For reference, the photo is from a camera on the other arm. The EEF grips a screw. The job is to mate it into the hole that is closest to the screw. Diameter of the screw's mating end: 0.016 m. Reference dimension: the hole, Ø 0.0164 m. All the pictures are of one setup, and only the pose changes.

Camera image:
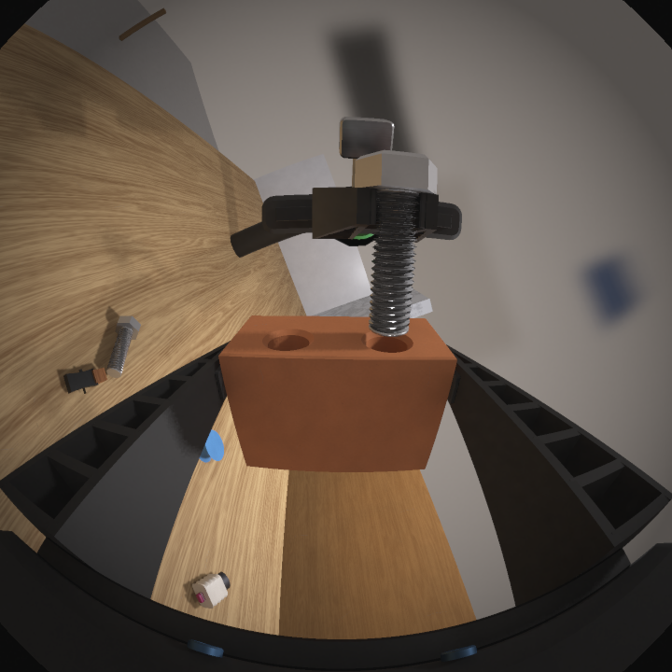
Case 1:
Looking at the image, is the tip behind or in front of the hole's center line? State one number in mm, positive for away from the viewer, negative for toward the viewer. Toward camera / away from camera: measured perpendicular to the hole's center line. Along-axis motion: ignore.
0.0
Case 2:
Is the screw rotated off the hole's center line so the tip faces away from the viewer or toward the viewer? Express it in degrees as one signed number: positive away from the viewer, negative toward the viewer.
0
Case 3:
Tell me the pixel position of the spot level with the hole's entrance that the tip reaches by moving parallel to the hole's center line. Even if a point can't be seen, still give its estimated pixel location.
(387, 340)

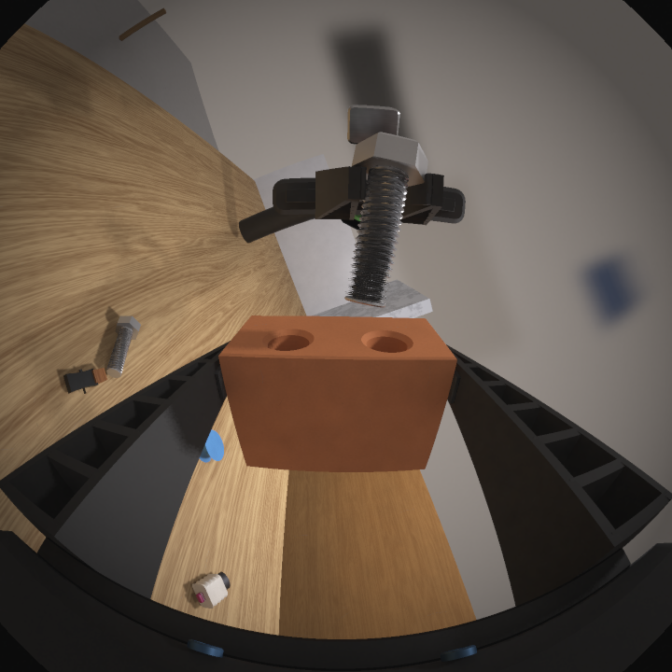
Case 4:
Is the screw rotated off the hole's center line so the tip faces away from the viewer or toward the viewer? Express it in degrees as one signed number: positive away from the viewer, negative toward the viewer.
-14
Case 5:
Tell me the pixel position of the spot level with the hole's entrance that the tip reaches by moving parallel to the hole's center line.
(362, 339)

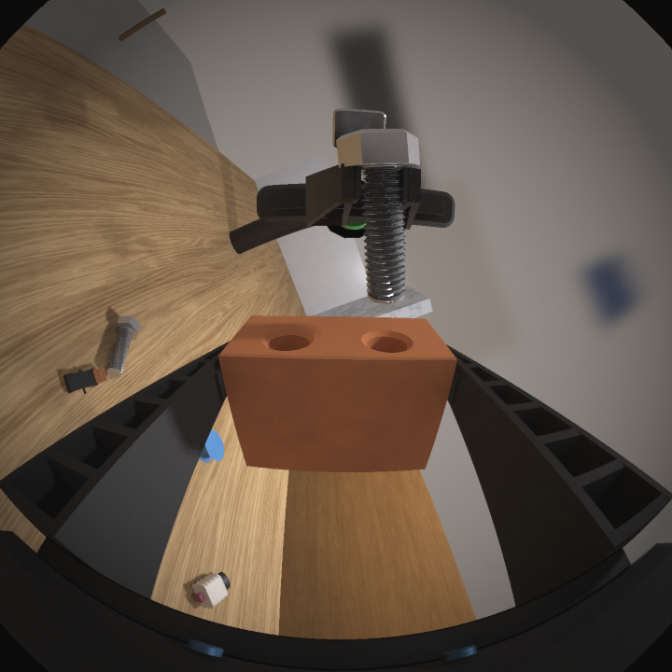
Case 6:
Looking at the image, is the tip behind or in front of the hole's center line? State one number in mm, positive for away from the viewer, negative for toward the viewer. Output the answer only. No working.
10.1
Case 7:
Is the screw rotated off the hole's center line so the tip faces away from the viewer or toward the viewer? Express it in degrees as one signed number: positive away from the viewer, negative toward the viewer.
9
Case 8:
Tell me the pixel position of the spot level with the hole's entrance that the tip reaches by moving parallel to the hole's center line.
(383, 330)
